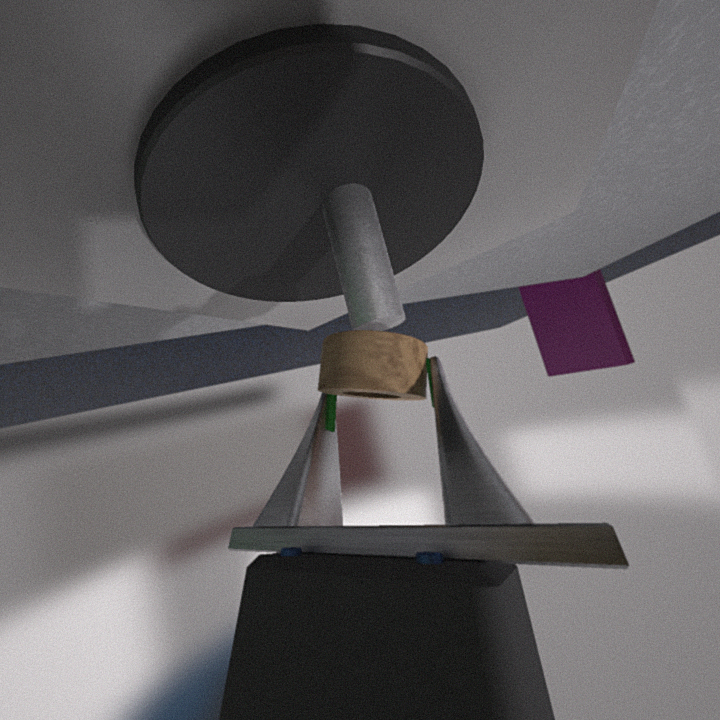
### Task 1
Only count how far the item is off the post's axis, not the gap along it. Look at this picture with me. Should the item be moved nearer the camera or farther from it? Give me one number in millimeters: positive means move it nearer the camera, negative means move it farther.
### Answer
+3.7 mm

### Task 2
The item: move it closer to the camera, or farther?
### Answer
Closer

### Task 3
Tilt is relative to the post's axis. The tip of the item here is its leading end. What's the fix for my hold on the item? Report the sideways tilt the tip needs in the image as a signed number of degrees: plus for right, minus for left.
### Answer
-18°

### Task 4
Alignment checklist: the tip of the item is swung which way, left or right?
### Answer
right

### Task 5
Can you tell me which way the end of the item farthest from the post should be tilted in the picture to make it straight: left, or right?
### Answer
Right

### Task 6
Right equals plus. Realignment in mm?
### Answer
3.2 mm

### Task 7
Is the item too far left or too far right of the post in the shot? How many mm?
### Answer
Left, 3.2 mm

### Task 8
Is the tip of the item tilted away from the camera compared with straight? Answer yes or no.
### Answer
yes

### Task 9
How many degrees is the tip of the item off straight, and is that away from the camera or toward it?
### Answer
6°, away from the camera
